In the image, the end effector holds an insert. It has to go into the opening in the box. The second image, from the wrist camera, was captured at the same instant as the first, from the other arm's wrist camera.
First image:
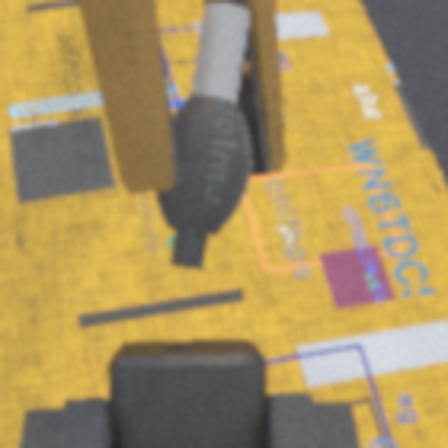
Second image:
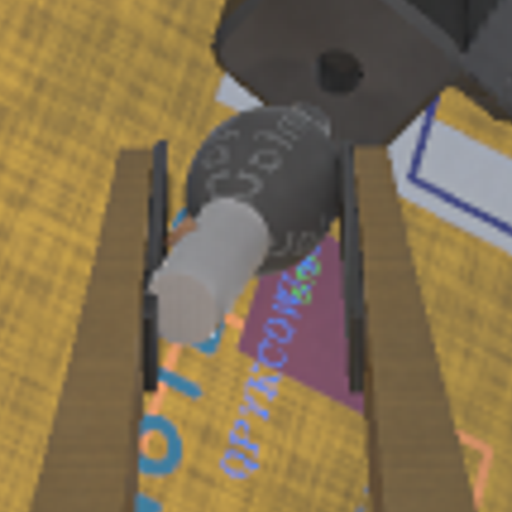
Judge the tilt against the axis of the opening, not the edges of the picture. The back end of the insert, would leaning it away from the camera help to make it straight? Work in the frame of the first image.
No

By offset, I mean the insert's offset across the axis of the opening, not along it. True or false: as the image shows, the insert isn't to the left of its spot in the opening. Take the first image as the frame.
True

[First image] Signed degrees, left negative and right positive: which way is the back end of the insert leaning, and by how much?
+10°

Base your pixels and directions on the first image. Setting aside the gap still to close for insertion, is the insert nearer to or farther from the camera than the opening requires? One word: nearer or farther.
farther

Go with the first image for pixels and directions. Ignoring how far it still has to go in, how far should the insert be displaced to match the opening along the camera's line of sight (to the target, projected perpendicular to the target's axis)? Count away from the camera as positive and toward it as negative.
-1.2 mm

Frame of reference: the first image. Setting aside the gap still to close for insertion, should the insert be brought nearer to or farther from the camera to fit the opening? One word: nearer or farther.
nearer
